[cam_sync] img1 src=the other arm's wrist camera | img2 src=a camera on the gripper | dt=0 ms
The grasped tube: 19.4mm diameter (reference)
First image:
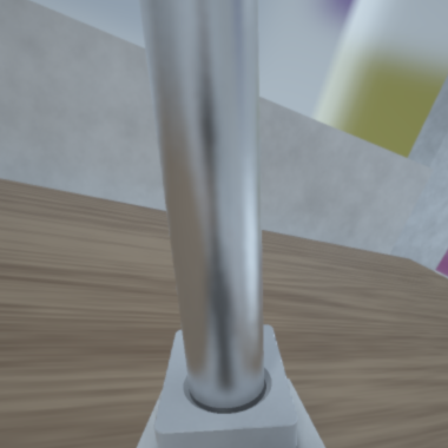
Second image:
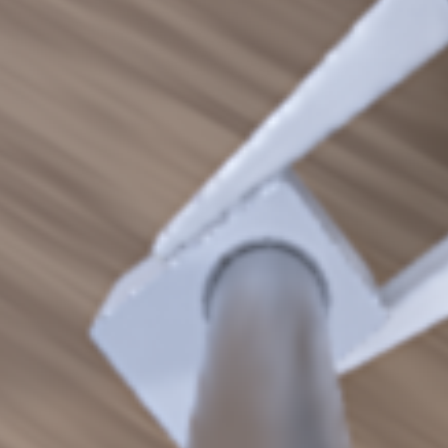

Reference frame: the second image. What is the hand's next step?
It's lined up and straight, so guide it straight in.
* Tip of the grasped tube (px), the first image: x=226, y=381
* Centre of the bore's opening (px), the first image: x=227, y=381
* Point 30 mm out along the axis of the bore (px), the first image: x=219, y=273
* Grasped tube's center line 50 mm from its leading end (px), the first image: x=211, y=177
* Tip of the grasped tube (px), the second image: x=267, y=301
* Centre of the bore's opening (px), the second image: x=266, y=300
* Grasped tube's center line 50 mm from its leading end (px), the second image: x=267, y=388
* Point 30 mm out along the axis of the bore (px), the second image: x=266, y=347
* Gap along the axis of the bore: 0.2 mm
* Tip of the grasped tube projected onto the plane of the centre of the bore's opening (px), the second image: x=267, y=301
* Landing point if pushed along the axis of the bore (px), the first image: x=226, y=381
